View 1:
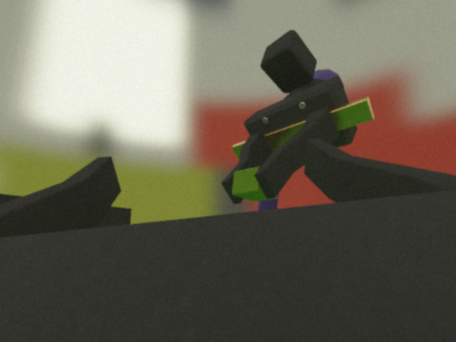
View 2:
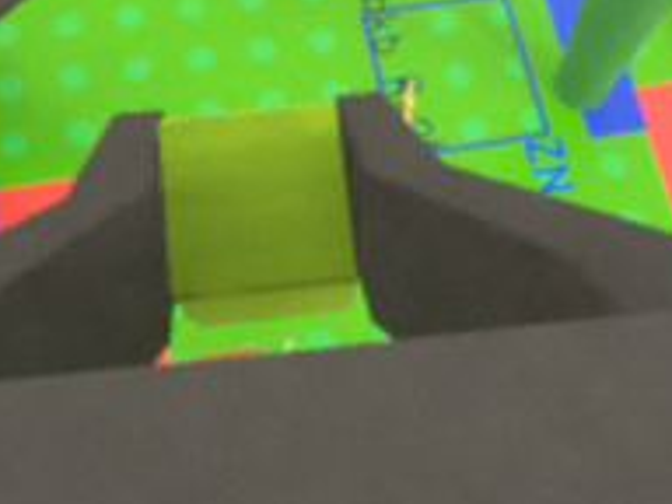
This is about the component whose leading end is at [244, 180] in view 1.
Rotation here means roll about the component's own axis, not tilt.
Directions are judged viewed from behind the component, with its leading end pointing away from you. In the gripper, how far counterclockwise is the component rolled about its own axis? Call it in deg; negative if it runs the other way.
3
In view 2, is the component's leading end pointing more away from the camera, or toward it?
away
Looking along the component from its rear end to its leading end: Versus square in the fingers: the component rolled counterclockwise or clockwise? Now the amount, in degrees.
counterclockwise, 3°
